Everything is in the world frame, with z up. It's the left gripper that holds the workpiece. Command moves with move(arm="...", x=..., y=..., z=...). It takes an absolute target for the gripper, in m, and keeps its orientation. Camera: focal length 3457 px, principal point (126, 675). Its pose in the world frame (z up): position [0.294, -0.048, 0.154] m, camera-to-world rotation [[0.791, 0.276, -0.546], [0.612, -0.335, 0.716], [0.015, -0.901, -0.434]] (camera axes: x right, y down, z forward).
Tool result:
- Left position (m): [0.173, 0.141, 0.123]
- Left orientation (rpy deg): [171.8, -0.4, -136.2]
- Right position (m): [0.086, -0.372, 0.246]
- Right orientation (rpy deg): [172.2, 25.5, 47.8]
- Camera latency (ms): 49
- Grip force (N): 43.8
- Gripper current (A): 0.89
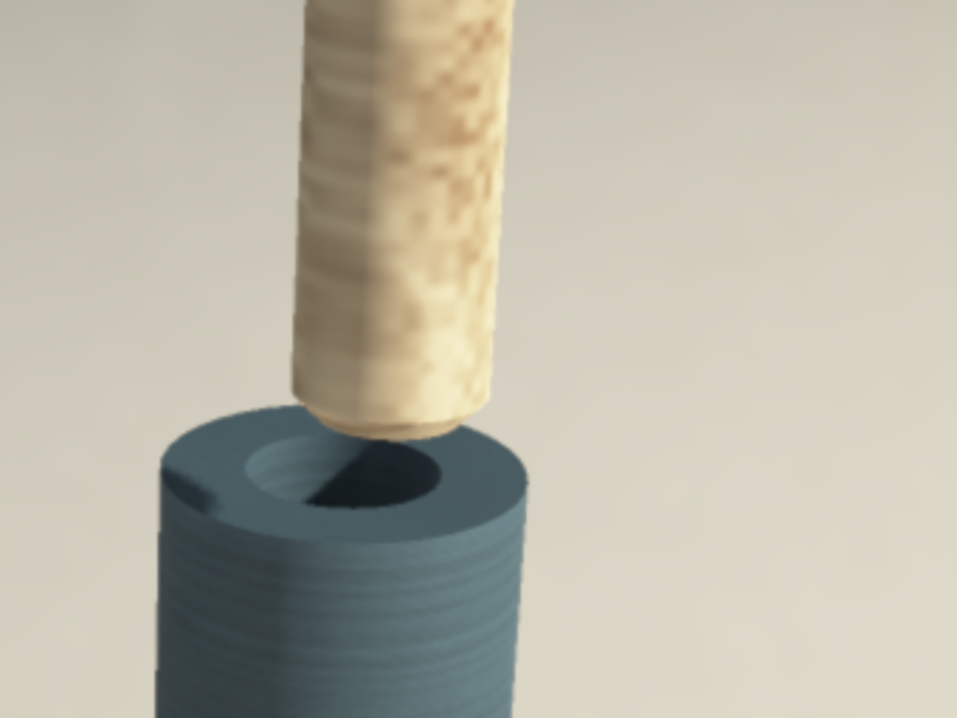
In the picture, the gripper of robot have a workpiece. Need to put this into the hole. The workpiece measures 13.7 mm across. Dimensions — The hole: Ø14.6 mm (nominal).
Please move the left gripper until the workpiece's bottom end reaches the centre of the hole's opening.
move(arm="left", x=0.163, y=0.151, z=0.113)

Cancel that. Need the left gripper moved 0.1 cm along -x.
move(arm="left", x=0.172, y=0.141, z=0.123)
